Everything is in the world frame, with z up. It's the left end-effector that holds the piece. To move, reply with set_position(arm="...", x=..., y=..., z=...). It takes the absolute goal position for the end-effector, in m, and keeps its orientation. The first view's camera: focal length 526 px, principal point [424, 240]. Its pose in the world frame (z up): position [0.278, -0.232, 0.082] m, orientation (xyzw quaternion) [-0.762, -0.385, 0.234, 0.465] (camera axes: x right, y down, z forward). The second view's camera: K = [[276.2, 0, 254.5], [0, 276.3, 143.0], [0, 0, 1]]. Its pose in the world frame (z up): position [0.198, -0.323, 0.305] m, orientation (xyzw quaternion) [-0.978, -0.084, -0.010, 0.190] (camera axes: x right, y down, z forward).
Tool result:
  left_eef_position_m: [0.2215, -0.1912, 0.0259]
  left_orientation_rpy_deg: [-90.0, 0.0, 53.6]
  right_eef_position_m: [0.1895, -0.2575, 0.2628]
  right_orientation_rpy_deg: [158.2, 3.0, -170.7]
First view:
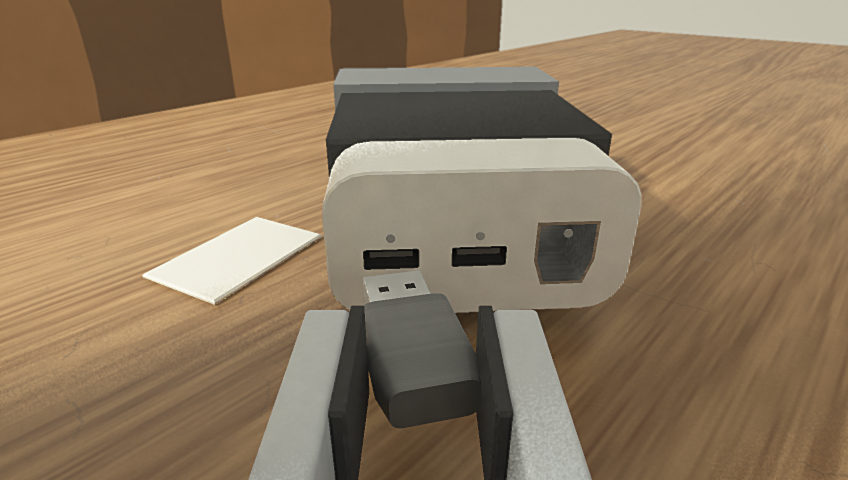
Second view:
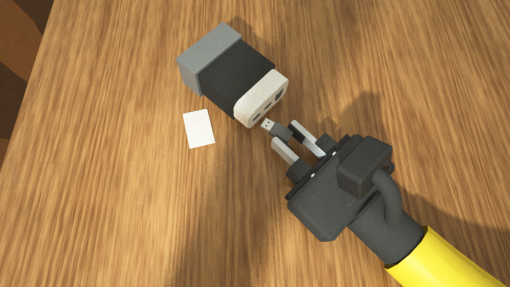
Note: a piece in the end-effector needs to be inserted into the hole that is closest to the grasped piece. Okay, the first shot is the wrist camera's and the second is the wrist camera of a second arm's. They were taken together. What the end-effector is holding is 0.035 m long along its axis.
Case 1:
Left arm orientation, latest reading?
[-90.0, 0.0, 53.6]

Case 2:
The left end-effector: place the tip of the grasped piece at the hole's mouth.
set_position(arm="left", x=0.2131, y=-0.1859, z=0.0258)
